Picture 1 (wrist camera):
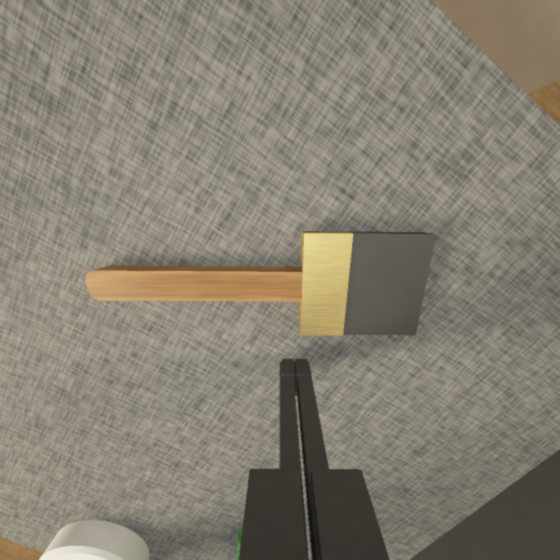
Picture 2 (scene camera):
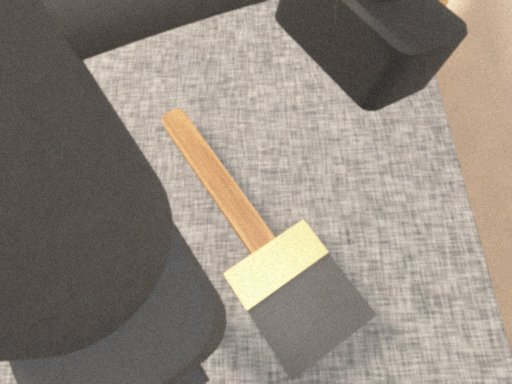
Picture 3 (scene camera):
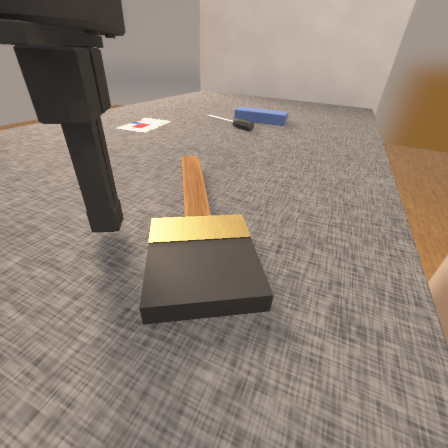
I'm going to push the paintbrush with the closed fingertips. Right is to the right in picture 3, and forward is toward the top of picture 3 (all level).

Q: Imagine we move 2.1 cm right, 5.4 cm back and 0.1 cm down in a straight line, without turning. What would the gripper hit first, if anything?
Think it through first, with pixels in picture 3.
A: Path of the gripper's tip: [108, 224] to [109, 290]
Height above the table: 0.7 cm to 0.6 cm
Nothing is in the way.
Answer: Nothing
